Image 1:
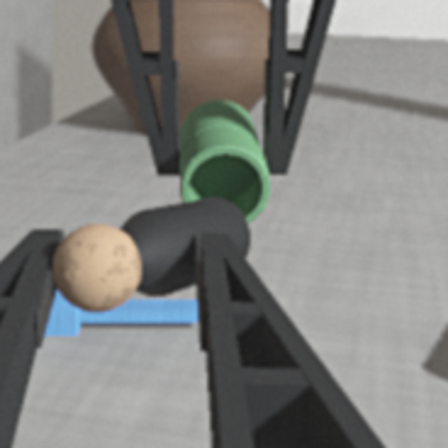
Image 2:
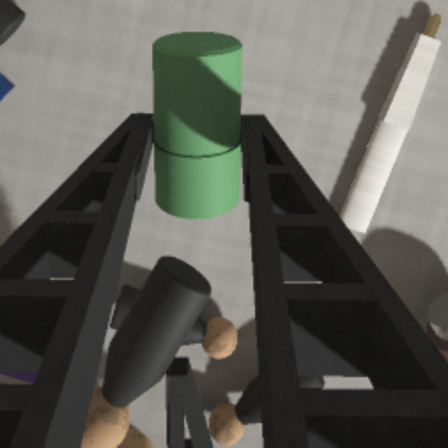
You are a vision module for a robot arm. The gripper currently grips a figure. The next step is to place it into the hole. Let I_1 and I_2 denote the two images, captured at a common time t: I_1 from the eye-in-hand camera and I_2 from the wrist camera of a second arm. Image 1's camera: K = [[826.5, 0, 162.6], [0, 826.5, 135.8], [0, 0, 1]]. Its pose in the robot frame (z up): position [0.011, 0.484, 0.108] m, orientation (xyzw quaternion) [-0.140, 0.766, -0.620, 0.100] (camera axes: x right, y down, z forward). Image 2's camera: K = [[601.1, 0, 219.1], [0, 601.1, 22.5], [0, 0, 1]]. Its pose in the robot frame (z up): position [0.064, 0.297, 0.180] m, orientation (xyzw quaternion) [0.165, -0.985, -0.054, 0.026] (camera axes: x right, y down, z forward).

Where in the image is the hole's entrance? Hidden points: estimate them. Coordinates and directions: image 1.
x=225, y=189
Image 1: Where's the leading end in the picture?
x=217, y=235
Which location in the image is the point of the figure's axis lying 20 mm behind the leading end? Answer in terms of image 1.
x=151, y=253
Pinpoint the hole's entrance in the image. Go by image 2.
x=197, y=198
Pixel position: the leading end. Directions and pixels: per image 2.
x=186, y=272
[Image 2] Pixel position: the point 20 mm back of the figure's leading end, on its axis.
x=135, y=360
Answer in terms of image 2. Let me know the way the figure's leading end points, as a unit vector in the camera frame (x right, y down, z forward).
[0.51, -0.86, 0.07]
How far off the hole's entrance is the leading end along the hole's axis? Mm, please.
17.4 mm
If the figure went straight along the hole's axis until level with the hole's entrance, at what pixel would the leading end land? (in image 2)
x=186, y=195
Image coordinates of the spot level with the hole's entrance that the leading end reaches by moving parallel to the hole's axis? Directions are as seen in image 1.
x=212, y=195
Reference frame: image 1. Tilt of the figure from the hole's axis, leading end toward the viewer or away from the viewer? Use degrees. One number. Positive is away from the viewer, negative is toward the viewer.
20
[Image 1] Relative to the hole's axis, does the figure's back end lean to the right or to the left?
Left
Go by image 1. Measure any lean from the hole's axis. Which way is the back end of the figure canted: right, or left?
It's canted left.
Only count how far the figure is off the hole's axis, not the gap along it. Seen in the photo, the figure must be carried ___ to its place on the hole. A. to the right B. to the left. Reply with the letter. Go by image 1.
A
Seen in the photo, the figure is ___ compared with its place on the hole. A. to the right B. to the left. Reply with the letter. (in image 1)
B
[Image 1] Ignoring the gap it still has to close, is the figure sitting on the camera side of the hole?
No
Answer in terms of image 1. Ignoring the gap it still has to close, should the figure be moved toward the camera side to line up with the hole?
Yes
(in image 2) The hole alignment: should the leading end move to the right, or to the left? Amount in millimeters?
2.2 mm right
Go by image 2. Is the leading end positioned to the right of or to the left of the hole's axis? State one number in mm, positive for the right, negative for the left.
-2.2
